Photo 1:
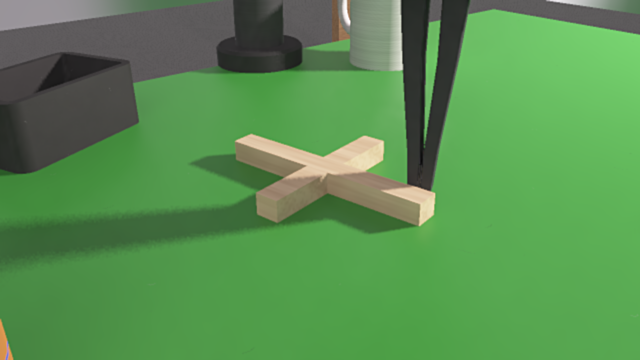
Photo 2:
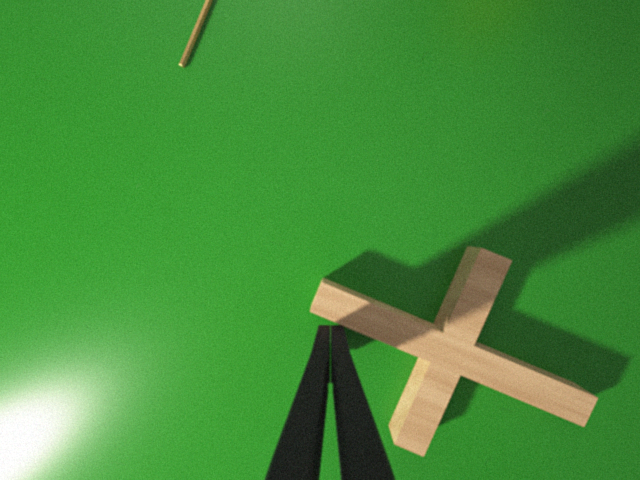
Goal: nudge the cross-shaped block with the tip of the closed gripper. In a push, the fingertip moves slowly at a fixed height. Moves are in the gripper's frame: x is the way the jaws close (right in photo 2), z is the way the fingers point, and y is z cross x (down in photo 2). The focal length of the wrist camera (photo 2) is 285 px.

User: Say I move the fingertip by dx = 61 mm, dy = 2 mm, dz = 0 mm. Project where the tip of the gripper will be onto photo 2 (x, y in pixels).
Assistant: (448, 348)

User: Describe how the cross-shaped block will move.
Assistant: It slides along with almost no turn.

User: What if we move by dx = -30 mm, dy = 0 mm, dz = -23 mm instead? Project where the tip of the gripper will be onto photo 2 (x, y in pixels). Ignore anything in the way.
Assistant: (264, 368)
